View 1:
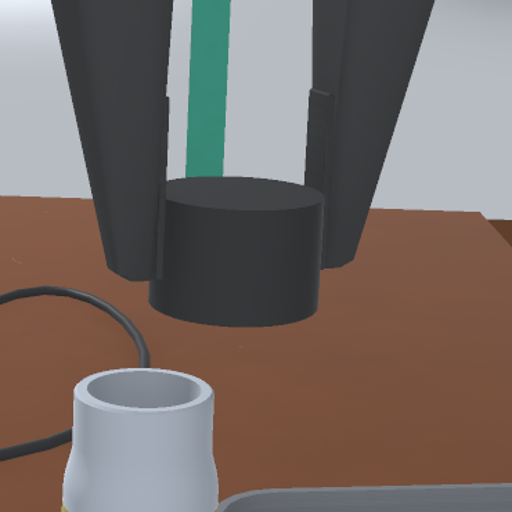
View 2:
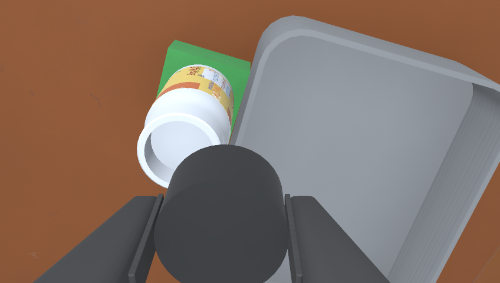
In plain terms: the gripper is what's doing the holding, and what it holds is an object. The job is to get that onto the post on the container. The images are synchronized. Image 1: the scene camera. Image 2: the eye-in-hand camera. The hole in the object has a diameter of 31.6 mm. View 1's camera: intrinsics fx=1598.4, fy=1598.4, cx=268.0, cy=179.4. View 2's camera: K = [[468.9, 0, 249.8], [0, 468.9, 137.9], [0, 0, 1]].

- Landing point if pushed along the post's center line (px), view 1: (229, 390)
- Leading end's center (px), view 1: (233, 304)
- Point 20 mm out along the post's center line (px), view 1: (147, 298)
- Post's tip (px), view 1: (144, 388)

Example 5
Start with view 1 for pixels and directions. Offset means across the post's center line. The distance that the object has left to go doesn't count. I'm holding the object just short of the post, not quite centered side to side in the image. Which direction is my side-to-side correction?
Leftward.
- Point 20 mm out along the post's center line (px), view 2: (170, 179)
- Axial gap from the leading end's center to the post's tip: 19.3 mm
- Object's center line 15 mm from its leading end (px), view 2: (223, 222)

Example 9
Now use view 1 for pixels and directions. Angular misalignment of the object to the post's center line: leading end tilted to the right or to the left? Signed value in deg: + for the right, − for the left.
0

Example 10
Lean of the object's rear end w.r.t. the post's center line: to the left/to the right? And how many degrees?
0°
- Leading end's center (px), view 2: (225, 196)
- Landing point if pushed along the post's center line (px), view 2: (228, 170)
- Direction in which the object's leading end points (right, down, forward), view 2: [0.00, -0.37, 0.93]

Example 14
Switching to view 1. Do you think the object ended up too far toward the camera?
No

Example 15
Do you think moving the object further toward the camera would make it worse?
No
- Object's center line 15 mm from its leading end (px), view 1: (236, 235)
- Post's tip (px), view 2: (179, 153)
